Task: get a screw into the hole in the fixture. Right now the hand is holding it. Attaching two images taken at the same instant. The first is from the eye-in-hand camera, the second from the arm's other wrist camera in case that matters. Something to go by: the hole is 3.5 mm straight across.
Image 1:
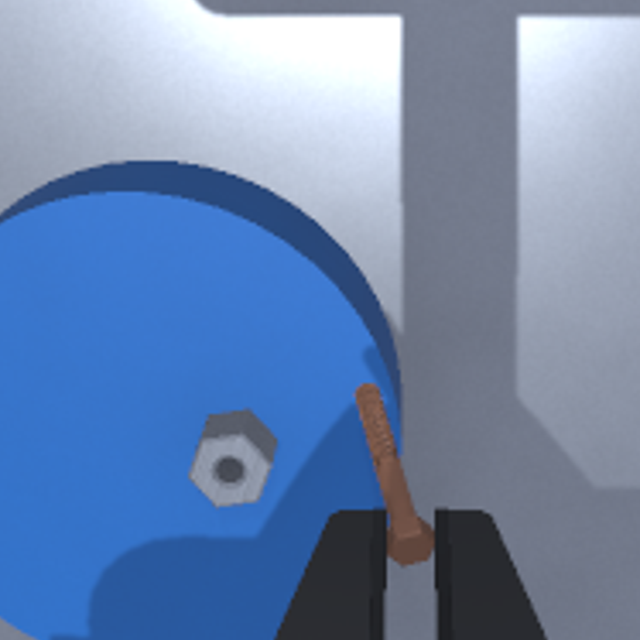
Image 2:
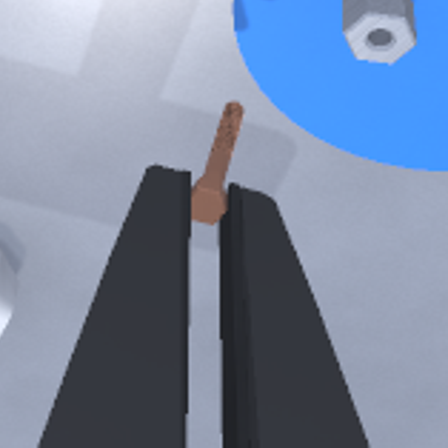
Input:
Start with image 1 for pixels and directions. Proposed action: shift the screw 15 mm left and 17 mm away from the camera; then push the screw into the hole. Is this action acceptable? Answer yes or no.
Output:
No. Swing the screw's tail end 14° left and 17° towards the camera, pivoting on its tip. Then make that move, and slide it straight in.
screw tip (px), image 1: (366, 392)
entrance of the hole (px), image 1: (229, 472)
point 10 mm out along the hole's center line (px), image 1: (220, 505)
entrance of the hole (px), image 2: (380, 40)
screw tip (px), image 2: (234, 110)
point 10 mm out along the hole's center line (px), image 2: (383, 92)
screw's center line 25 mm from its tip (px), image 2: (206, 201)
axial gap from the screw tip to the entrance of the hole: 7 mm
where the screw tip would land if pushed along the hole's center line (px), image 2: (237, 72)
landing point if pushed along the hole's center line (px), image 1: (368, 370)
